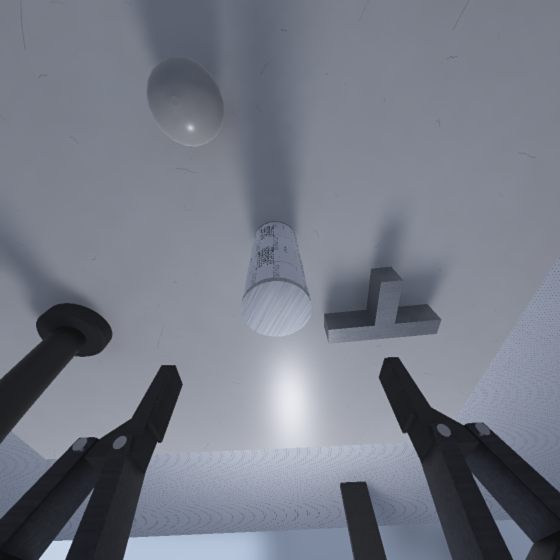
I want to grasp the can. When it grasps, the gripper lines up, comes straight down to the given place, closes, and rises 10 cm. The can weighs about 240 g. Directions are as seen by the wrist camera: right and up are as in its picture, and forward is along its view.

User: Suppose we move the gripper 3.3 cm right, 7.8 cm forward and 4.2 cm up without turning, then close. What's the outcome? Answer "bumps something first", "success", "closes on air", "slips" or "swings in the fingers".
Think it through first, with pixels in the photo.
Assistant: Open fingertips: (255, 290) and (380, 286)
Their height above the table: 10.3 cm
Way in: a finger hits the can at (252, 321).
Answer: bumps something first

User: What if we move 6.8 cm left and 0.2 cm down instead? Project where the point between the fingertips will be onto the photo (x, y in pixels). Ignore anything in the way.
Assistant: (155, 375)

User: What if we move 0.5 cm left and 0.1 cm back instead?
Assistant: (271, 371)
